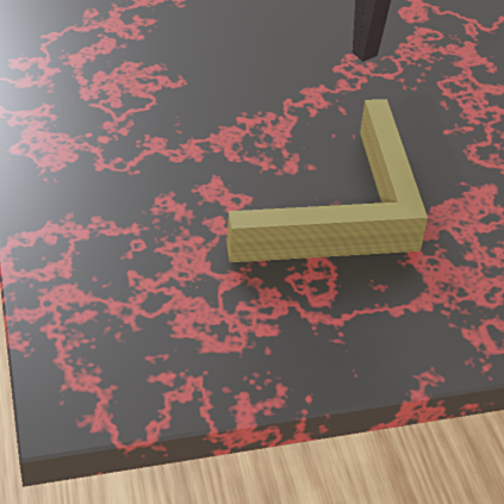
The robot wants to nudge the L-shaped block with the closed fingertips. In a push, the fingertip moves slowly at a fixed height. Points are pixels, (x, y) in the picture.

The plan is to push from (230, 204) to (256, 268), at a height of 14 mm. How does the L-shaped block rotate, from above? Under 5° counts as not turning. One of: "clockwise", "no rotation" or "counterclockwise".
counterclockwise
